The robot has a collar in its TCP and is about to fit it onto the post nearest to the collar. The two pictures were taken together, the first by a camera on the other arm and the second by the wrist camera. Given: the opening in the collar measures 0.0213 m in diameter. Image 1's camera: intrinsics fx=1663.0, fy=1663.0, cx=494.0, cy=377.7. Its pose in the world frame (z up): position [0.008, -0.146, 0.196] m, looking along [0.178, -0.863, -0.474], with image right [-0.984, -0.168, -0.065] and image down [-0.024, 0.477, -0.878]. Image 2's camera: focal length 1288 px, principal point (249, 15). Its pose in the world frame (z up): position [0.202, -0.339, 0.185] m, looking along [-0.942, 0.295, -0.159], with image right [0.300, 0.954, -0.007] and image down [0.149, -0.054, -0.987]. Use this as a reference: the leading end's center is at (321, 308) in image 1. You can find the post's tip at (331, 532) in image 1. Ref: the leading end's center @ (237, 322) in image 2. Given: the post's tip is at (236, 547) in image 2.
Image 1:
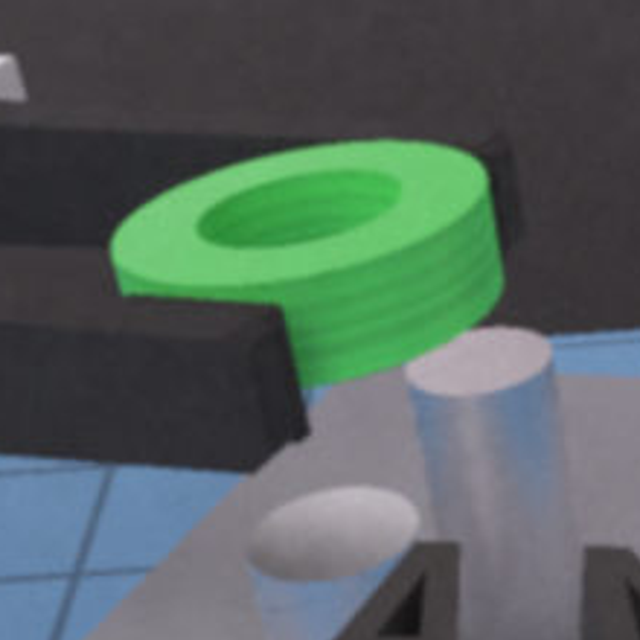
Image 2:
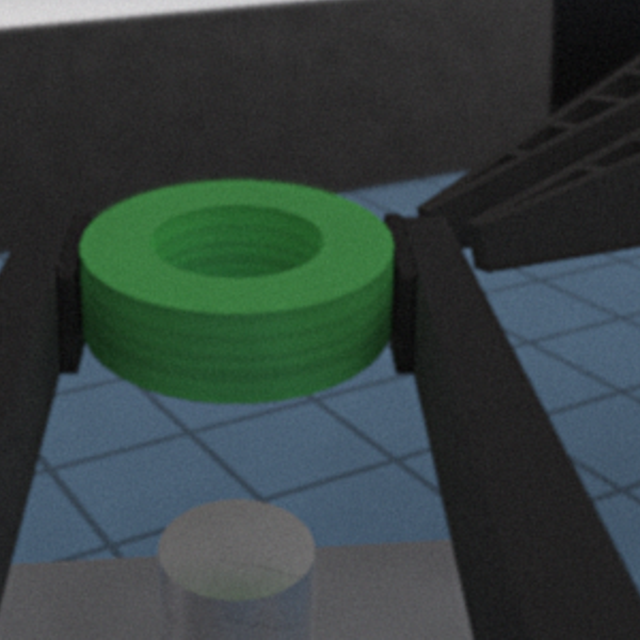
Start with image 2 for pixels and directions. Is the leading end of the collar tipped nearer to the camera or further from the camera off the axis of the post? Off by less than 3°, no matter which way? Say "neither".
neither
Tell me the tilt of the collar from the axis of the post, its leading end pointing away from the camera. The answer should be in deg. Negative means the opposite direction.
1
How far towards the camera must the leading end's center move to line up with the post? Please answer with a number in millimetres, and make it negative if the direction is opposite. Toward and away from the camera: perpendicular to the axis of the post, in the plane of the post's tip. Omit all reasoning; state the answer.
5
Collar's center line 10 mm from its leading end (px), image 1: (302, 218)
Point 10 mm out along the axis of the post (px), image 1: (314, 456)
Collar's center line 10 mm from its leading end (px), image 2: (237, 248)
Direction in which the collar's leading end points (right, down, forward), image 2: [0.00, 0.97, 0.25]
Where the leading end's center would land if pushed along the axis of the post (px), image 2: (237, 521)
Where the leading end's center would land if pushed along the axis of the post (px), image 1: (370, 539)
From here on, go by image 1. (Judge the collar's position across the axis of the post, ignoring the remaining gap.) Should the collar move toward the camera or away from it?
away
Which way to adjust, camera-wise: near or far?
Far.
